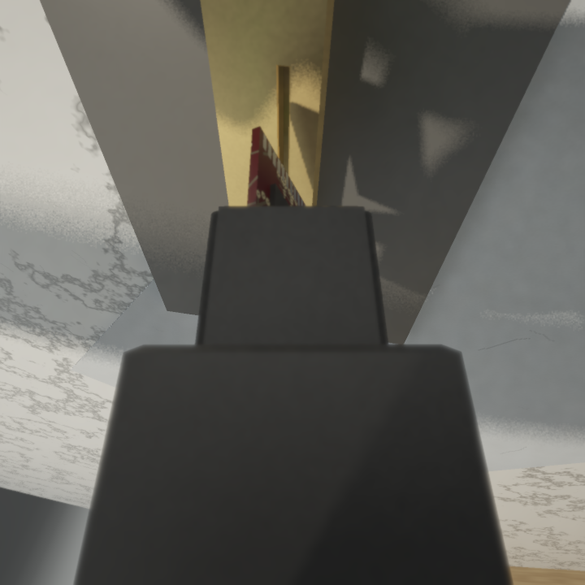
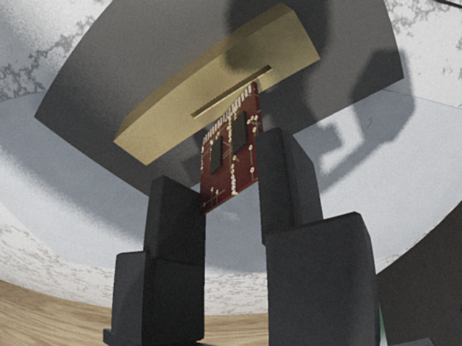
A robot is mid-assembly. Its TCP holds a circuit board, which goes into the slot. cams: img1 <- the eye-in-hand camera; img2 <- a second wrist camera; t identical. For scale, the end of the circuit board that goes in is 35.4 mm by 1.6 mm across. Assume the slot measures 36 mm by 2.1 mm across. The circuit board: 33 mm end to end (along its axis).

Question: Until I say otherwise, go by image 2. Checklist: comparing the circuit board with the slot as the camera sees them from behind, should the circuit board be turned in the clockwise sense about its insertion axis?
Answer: Yes
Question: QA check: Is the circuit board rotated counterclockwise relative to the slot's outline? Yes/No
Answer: Yes
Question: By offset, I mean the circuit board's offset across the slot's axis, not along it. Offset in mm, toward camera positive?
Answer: -5.2 mm
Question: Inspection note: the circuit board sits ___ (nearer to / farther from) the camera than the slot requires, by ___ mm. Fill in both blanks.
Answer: Farther from, 5.2 mm
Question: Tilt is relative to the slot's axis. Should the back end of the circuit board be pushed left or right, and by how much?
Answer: Right, 2°
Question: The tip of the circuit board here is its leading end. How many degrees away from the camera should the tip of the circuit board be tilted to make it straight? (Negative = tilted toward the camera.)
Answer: 12°
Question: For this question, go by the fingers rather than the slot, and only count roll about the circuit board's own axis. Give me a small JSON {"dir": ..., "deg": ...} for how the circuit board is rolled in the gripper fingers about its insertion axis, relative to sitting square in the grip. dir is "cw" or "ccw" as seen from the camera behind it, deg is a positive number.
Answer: {"dir": "ccw", "deg": 23}
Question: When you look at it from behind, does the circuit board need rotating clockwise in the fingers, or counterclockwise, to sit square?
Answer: clockwise
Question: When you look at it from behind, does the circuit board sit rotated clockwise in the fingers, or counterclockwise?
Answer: counterclockwise
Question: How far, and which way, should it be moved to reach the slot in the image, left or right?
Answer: 1.5 mm right
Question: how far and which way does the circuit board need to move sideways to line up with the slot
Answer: 1.5 mm right
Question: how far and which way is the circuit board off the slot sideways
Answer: 1.5 mm left
